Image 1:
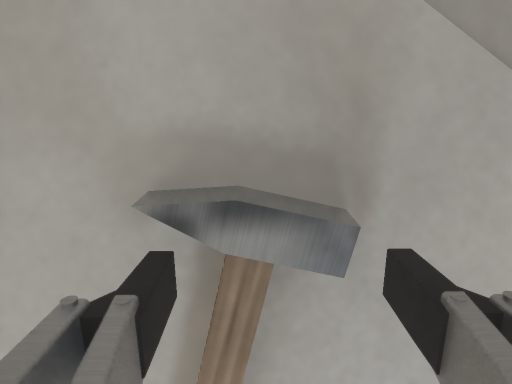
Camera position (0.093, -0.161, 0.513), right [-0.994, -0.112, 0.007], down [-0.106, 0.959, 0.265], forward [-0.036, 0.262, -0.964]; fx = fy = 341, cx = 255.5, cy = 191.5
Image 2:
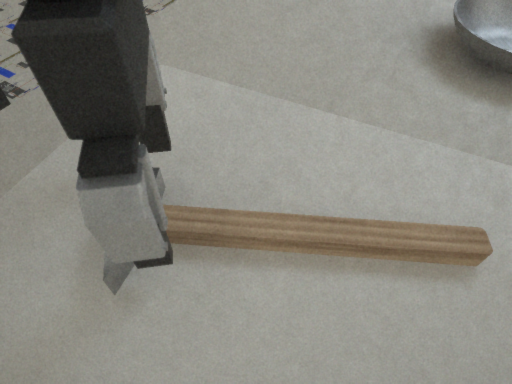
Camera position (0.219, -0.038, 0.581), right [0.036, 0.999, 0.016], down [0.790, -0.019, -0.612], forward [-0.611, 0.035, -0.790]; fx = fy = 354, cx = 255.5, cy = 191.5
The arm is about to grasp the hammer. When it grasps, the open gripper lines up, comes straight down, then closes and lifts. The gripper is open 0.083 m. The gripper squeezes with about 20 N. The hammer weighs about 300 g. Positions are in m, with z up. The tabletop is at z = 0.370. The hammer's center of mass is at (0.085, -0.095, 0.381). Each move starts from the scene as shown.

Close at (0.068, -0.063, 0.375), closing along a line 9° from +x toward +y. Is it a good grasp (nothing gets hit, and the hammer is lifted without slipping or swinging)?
Yes

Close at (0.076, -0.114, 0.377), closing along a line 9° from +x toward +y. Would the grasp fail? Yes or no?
Yes

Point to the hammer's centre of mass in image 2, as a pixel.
(159, 218)

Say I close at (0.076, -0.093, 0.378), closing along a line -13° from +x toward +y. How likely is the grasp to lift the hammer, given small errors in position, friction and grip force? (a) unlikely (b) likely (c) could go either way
a

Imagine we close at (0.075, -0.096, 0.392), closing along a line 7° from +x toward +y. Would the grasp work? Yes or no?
No

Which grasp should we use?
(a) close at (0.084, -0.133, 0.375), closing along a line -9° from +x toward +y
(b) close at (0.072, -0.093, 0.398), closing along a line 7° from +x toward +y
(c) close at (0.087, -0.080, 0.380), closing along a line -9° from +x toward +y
(c)

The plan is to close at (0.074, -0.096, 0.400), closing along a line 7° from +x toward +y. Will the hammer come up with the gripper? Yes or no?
No

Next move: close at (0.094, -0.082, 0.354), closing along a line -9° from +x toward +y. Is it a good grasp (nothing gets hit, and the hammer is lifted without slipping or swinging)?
No
